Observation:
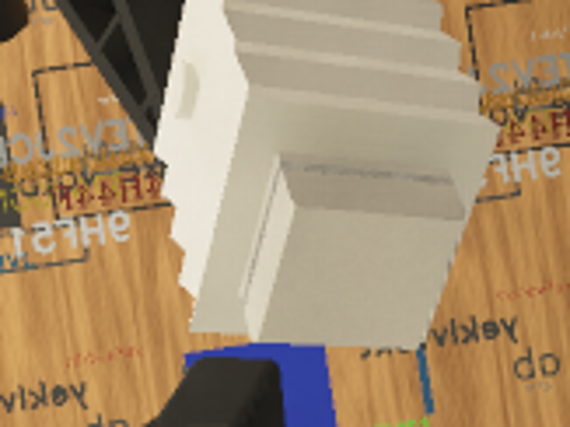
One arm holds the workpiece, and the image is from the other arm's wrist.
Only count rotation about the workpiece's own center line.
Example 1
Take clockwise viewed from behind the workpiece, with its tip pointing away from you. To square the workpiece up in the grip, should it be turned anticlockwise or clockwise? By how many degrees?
18.6 degrees anticlockwise
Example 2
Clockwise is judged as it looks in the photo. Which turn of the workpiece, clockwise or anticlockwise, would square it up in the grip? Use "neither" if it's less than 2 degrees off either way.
Clockwise
